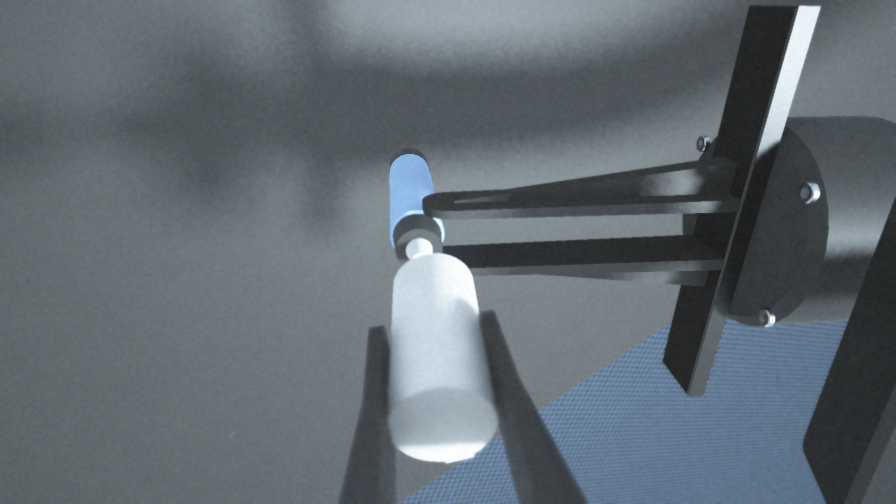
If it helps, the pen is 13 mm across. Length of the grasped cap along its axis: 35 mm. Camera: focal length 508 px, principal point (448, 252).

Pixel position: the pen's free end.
(420, 260)

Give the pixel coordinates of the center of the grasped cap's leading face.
(433, 286)

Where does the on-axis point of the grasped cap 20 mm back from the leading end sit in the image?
(437, 354)

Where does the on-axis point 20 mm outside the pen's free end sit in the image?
(426, 306)

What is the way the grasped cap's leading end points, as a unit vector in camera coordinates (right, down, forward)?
[-0.06, -0.53, 0.84]

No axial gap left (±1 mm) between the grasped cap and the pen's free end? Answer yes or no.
No

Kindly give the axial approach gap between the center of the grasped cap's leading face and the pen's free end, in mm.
18 mm

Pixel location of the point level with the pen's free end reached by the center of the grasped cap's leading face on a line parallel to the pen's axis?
(427, 248)

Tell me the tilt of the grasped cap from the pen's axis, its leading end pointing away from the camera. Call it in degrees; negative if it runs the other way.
-5

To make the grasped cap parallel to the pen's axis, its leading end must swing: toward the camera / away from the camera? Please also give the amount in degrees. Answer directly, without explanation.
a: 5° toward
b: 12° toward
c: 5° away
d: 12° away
c

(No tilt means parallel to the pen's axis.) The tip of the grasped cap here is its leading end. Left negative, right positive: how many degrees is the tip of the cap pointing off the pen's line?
3°

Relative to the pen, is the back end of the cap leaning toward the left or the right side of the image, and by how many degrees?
Toward the left side, 3 degrees

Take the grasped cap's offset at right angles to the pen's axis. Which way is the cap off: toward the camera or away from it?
Toward the camera, 3 mm.

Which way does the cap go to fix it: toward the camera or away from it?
Away from the camera, 3 mm.

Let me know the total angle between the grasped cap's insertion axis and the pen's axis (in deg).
6°

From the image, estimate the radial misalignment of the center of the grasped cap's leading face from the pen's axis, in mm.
4 mm
